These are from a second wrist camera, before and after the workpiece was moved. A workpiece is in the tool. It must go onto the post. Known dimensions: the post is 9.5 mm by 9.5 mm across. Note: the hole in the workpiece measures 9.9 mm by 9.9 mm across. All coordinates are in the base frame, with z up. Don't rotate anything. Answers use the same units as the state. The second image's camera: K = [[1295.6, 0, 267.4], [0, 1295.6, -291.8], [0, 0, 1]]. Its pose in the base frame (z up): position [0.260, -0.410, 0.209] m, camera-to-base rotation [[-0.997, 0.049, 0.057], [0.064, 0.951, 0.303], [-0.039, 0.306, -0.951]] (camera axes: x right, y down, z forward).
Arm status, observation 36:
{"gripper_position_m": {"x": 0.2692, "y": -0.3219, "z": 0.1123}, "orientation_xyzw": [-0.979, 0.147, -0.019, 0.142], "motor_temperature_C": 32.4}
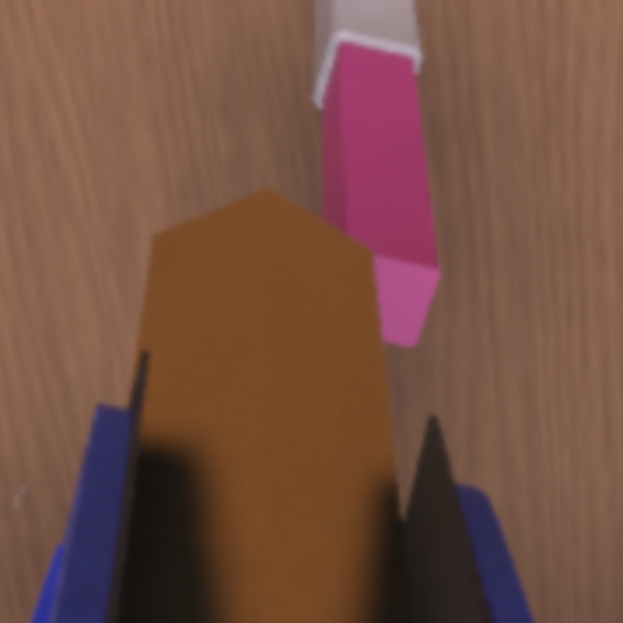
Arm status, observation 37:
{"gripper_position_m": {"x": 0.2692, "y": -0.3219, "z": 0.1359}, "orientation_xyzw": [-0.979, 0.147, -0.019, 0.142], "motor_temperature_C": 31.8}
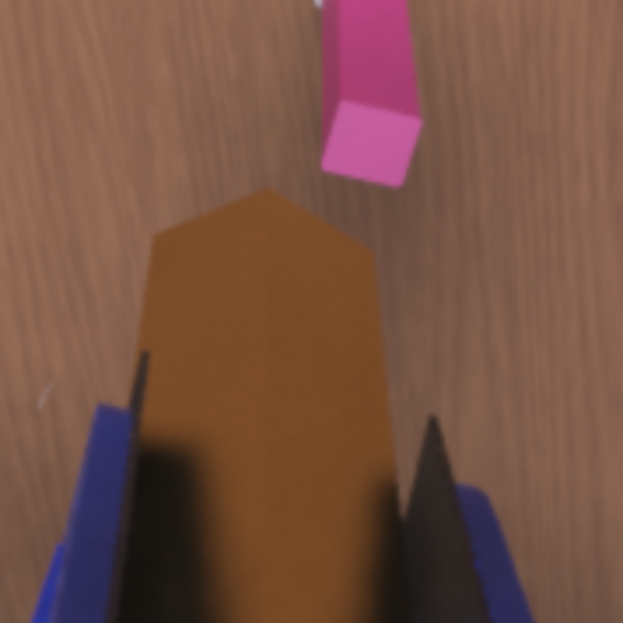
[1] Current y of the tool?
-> -0.3219 m
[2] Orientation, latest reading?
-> [-0.979, 0.147, -0.019, 0.142]
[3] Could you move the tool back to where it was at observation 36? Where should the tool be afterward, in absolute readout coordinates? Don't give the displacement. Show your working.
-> Now at {"x": 0.2692, "y": -0.3219, "z": 0.1359}
Move by {"x": 0.0000, "y": 0.0000, "z": -0.0236}
x: 0.2692 + 0.0000 = 0.2692
y: -0.3219 + 0.0000 = -0.3219
z: 0.1359 - 0.0236 = 0.1123
Final answer: {"x": 0.2692, "y": -0.3219, "z": 0.1123}
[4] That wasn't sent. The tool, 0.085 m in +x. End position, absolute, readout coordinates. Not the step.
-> {"x": 0.3542, "y": -0.3219, "z": 0.1359}
